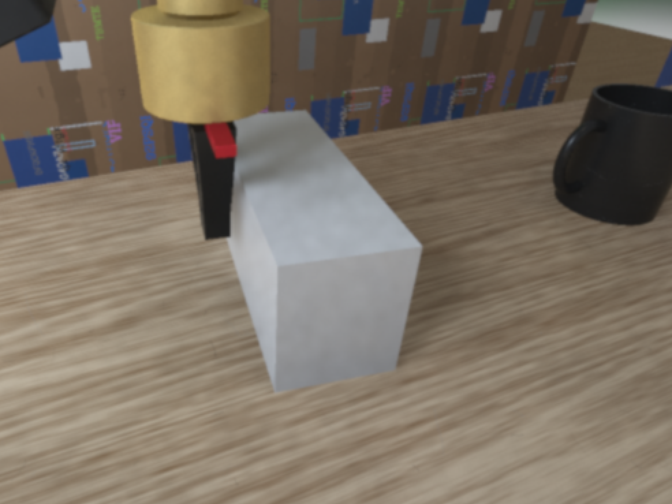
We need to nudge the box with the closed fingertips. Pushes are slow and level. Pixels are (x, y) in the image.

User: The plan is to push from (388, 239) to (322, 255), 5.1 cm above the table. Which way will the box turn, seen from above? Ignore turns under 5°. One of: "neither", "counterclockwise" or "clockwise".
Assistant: clockwise
